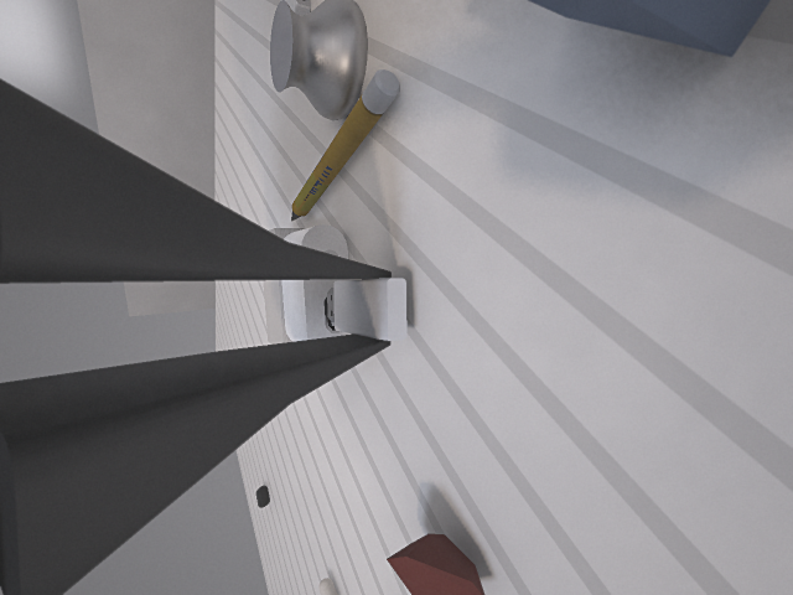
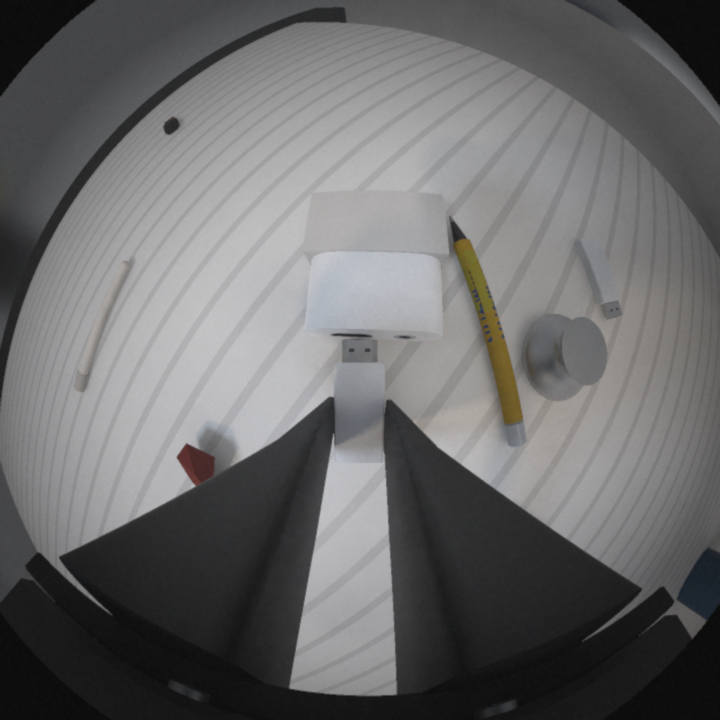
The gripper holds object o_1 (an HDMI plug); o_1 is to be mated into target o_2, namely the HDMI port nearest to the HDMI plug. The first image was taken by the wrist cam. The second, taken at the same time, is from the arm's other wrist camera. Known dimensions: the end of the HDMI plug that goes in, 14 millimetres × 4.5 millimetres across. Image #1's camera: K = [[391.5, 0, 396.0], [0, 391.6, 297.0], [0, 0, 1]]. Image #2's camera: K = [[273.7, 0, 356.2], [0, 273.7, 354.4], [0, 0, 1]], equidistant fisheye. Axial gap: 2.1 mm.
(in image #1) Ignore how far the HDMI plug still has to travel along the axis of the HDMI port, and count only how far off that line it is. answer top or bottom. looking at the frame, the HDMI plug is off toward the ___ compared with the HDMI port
top
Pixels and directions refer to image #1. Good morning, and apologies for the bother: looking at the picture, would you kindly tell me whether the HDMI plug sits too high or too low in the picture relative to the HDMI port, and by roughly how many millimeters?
Too high, by 3 mm
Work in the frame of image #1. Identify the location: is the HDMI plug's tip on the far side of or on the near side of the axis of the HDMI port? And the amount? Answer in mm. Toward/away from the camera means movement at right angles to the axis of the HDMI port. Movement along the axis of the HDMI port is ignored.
2 mm to the near side
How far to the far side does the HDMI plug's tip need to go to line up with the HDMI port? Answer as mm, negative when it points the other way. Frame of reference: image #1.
+2
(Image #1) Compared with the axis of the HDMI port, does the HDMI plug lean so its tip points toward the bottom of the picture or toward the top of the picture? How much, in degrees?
3 deg down
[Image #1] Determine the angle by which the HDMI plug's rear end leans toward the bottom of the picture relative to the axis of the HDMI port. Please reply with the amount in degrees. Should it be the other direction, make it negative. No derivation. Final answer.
-3
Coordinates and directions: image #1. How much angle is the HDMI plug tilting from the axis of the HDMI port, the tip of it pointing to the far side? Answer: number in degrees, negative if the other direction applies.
-1
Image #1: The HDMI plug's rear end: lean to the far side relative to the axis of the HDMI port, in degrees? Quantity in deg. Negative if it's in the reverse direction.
+1
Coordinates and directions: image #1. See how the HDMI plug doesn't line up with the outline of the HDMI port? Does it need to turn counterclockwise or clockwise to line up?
counterclockwise
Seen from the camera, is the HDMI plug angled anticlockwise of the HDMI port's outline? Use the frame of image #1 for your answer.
No
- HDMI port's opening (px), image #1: (333,313)
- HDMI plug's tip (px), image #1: (332,304)
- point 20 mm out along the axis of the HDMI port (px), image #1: (354,317)
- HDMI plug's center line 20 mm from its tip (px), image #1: (355,306)
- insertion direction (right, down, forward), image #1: [-0.52, -0.06, 0.85]
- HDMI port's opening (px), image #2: (351,335)
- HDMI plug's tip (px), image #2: (359,340)
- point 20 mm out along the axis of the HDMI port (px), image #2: (348,385)
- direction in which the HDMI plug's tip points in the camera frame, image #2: [0.01, -1.00, 0.09]
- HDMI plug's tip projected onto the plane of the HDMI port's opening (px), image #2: (360,334)
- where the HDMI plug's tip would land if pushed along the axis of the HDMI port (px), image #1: (330,304)
